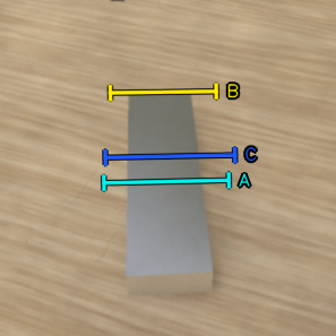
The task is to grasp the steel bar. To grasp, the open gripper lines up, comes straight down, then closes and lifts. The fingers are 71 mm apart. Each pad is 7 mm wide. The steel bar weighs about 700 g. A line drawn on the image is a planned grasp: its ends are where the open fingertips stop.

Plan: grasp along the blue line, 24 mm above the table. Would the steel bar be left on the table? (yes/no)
yes
